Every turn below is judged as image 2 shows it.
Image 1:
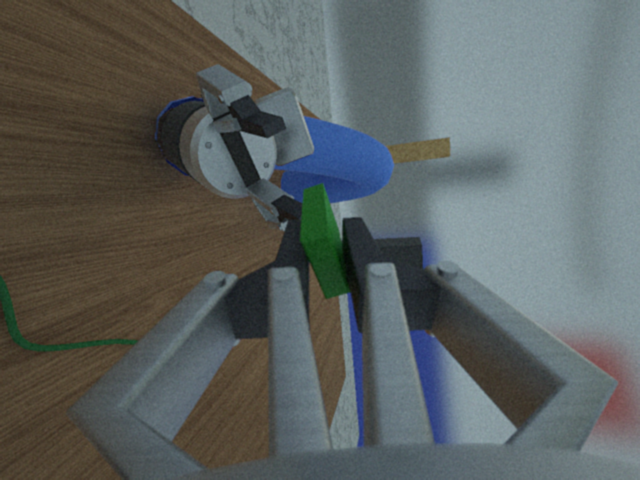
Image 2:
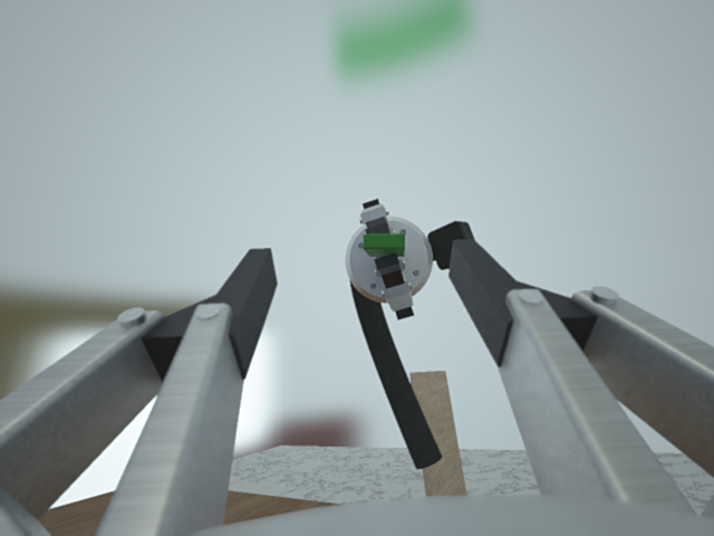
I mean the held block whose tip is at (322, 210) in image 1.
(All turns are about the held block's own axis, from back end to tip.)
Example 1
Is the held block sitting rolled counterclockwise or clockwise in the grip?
Clockwise
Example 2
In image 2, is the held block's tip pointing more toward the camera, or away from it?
Toward
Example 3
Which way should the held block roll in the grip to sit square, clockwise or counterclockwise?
Counterclockwise
